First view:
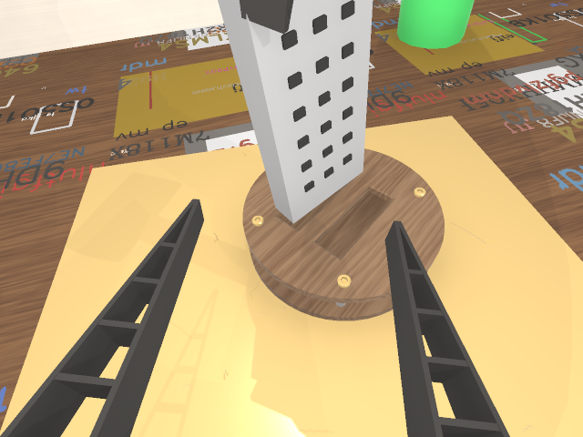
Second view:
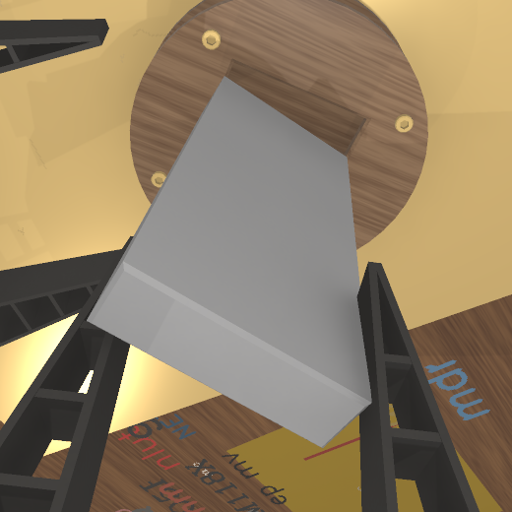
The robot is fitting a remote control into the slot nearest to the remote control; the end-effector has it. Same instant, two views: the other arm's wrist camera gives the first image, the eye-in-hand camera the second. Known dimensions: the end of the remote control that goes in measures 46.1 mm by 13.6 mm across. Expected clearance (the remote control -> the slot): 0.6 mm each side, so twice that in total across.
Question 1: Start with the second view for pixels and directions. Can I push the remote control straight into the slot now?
Not yet. Tilt the remote control's back end 3° right and 4° to the far side, pivoting on its tip. Turn it 9° counterclockwise, as seen from its back end. Shift the remote control 5.4 mm right and 3.2 mm to the near side. Then guide it straight in.

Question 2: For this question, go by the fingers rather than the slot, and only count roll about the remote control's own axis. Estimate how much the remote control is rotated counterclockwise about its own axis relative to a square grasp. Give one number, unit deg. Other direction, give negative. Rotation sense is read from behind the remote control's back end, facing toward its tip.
-27
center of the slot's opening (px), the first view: [316, 195]
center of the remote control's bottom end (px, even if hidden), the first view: [320, 190]
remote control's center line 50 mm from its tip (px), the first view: [311, 99]
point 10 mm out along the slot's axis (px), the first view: [316, 181]
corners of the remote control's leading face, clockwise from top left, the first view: [278, 208], [343, 161], [360, 172], [293, 222]
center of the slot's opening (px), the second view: [292, 112]
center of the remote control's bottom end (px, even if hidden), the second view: [275, 134]
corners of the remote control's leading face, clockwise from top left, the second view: [225, 78], [343, 156], [321, 185], [206, 110]
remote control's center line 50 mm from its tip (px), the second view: [262, 200]
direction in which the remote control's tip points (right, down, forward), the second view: [0.11, -0.52, 0.85]
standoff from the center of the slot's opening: 9.9 mm
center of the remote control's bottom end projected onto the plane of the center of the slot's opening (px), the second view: [275, 122]
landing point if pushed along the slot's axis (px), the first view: [320, 203]

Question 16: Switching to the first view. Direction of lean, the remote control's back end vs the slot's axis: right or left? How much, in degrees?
left, 5°

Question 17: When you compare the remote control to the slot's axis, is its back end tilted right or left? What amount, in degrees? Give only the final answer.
left, 5°

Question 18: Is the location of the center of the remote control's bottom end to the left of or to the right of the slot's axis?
right

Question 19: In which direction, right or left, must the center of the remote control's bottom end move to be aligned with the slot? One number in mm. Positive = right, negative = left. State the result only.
-1.9
